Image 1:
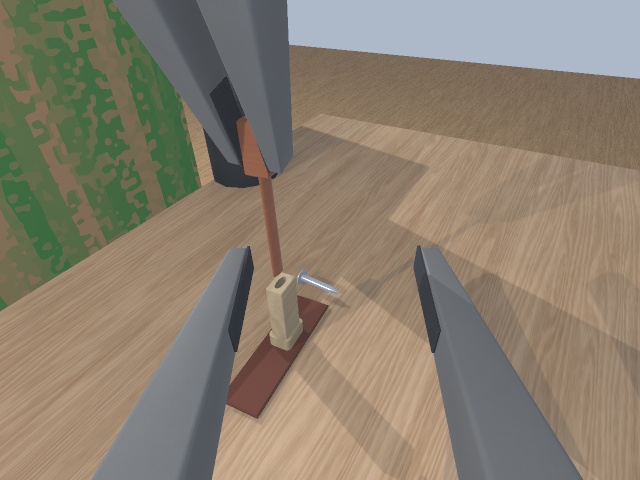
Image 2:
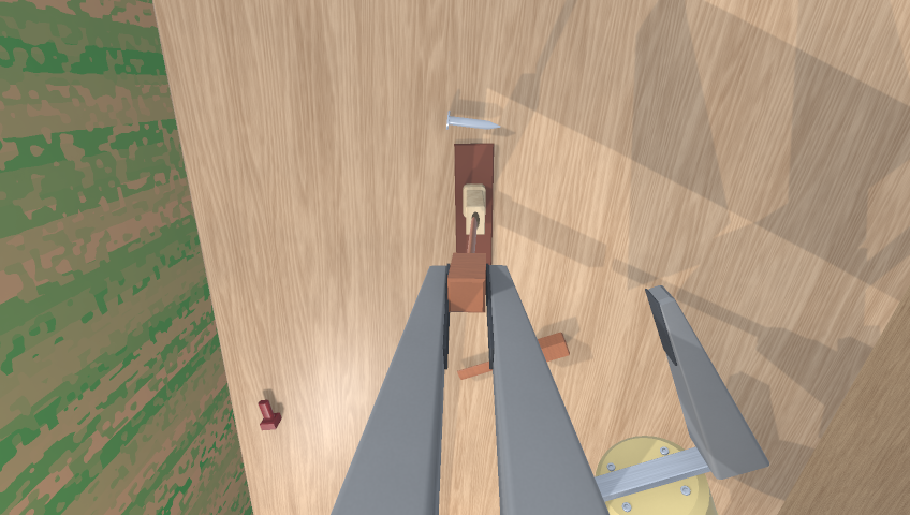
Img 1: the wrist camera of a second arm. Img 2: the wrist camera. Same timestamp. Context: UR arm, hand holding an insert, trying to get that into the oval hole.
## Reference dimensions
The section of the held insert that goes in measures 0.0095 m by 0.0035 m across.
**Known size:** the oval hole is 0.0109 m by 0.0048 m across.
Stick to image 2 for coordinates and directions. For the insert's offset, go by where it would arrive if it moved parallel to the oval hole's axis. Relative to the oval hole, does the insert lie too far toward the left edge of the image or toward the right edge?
It lies too far toward the left edge.
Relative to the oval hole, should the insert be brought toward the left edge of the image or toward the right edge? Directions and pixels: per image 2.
It should be brought toward the right edge.
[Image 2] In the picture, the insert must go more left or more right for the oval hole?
More right
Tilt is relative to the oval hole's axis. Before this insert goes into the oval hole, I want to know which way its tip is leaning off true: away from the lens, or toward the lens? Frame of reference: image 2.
Away from the lens
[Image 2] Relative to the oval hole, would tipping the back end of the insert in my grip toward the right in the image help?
Yes
